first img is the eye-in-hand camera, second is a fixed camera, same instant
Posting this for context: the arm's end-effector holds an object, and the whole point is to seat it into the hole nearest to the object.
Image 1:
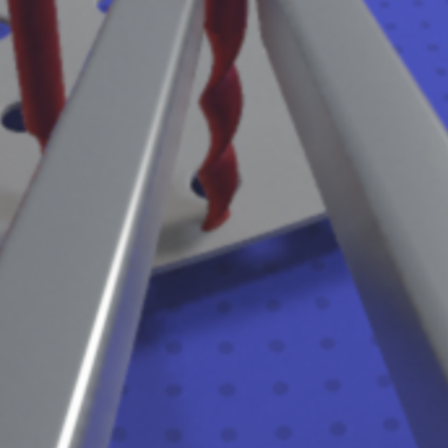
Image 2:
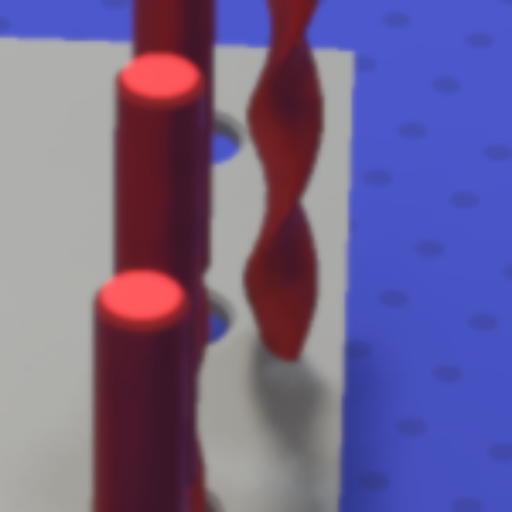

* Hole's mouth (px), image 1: (214, 180)
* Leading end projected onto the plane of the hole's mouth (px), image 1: (215, 220)
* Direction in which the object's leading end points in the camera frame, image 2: [0.00, 0.88, 0.48]

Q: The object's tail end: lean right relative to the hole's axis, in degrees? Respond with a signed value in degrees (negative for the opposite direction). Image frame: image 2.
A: 0.0
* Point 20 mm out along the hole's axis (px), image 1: (217, 96)

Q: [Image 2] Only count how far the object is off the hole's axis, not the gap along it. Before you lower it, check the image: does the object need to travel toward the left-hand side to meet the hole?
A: Yes

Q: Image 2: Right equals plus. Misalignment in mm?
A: 8.0 mm
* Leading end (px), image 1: (215, 220)
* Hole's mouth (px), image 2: (180, 316)
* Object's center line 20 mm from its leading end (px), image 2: (284, 132)
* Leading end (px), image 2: (279, 340)

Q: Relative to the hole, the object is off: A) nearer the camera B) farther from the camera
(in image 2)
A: A
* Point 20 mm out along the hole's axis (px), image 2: (184, 108)
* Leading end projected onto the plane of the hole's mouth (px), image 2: (278, 342)

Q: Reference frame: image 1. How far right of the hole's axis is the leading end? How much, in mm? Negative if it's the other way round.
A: 0.5
